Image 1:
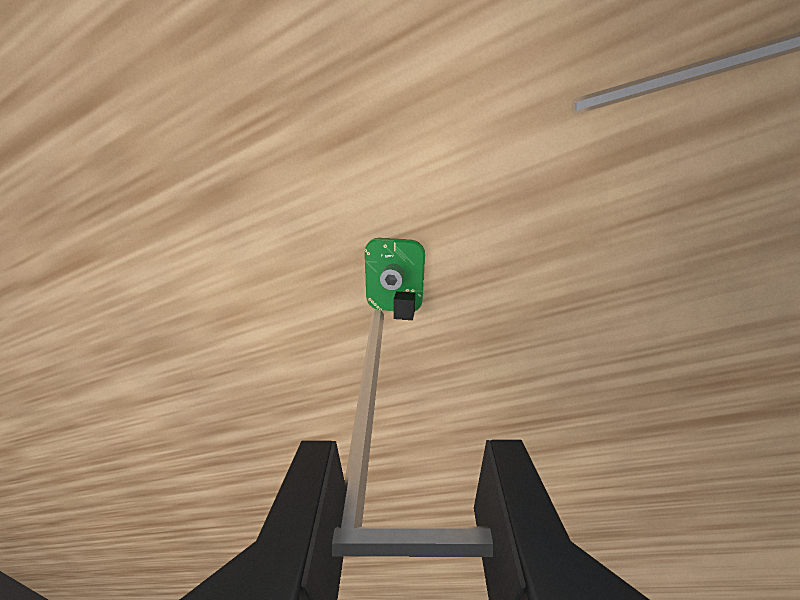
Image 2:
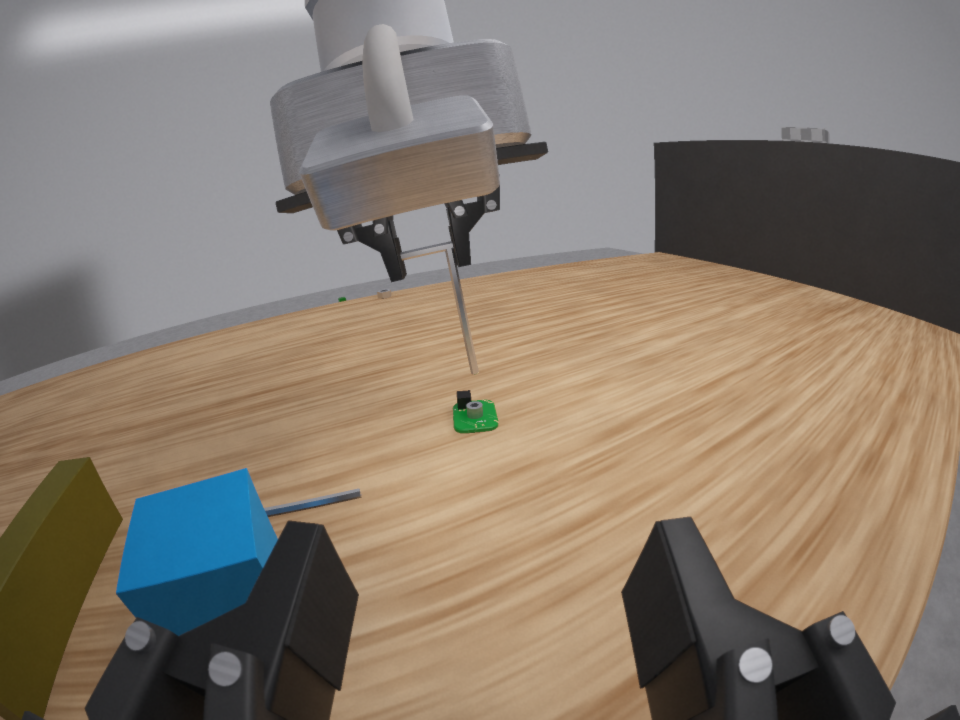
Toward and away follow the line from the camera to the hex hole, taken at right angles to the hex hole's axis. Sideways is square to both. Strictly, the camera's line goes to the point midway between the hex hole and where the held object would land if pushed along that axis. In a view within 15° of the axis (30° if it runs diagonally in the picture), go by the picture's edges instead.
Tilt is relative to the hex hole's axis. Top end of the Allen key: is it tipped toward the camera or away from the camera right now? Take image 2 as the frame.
away
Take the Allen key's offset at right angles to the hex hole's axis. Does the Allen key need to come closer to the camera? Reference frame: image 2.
Yes.
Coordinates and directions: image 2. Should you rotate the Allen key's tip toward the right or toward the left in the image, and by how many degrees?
Toward the left, 7°
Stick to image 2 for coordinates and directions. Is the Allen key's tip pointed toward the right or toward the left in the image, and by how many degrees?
Toward the right, 7°
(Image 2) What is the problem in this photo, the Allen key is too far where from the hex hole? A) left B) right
B
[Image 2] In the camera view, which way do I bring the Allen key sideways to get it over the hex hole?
To the left
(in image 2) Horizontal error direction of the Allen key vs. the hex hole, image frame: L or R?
R
